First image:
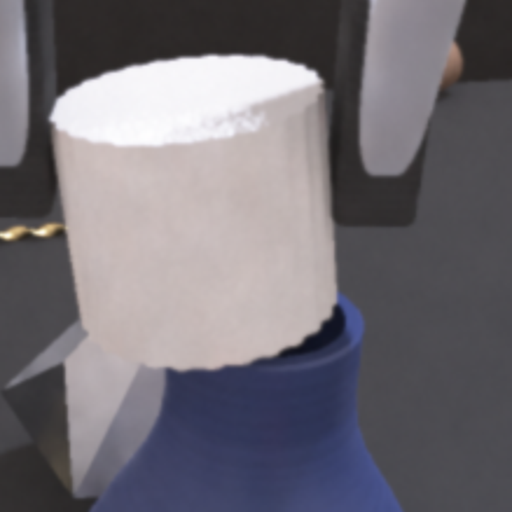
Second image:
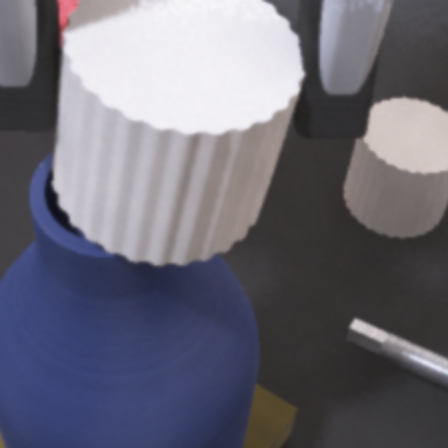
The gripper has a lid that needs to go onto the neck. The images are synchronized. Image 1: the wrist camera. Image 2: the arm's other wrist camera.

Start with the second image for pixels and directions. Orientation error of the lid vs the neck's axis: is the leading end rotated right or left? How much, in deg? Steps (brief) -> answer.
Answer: Leading end at [158, 178]
20 mm back along its center line: [177, 84]
If it were straight, that would be at [159, 83]
The difference has a component of 18.1 px right
At about 7.25 px/mm, that's 18.1 / 7.25 = 2.5 mm
Its back end leans asin(2.5 / 20) = 7° that way, so its leading end points left
Answer: 7 deg left
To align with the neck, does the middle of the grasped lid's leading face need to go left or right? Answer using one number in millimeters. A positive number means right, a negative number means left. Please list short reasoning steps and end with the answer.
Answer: Leading end at [158, 178], neck at [111, 188]
Gap along the axis ≈ 2.2 mm
Pushed straight on, it lands at [158, 187]
Its miss has a component of 47.3 px right
Scale that way ≈ 6.47 px/mm
Offset = 47.3 / 6.47 = 7.3 mm
Answer: -7.3
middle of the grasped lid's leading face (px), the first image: [208, 301]
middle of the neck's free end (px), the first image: [265, 315]
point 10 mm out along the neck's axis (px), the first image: [269, 245]
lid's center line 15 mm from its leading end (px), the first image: [196, 193]
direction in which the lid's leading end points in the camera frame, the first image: [0.11, 0.94, 0.31]
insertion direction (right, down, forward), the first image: [-0.01, 0.95, 0.32]
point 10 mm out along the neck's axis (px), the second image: [109, 144]
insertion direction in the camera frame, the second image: [0.00, 0.76, 0.65]
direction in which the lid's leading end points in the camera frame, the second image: [-0.13, 0.75, 0.65]
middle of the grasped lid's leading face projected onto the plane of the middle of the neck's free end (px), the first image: [208, 316]
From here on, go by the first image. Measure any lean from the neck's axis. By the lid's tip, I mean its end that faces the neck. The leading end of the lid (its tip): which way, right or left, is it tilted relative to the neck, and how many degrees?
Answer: Right, 7°
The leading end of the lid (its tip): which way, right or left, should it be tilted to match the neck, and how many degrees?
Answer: Left, 7°
